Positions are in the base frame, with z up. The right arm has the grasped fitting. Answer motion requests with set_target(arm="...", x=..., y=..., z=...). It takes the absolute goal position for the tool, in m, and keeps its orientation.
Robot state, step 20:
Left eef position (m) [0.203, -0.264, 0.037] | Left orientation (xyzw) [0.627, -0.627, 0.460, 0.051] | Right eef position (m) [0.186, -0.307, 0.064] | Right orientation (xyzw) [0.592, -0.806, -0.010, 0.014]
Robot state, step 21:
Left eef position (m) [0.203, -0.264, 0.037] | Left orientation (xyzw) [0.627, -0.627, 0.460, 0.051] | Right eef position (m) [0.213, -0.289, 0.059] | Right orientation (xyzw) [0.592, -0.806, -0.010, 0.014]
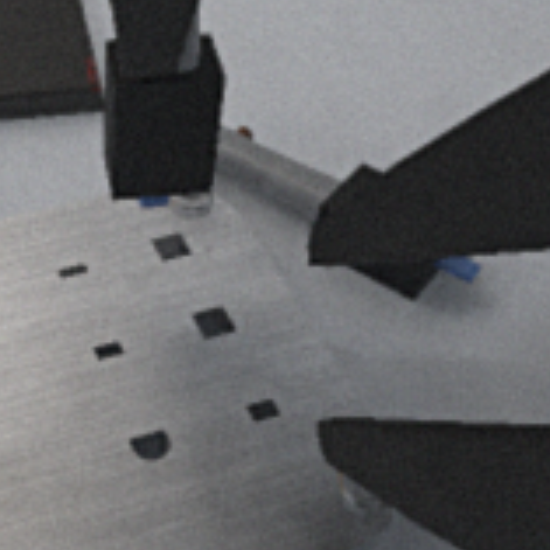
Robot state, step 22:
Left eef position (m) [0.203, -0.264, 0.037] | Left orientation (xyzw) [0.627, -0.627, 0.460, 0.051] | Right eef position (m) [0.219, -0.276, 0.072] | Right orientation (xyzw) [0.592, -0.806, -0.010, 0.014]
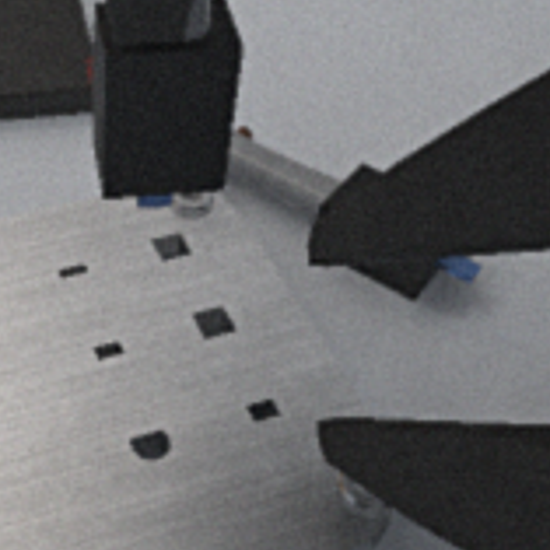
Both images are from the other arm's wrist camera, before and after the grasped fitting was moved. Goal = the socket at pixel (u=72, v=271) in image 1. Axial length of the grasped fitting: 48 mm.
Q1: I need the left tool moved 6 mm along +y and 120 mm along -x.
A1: set_target(arm="left", x=0.083, y=-0.258, z=0.037)

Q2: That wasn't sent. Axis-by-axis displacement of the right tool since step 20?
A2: [0.033, 0.031, 0.008]

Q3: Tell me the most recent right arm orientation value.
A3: [0.592, -0.806, -0.010, 0.014]
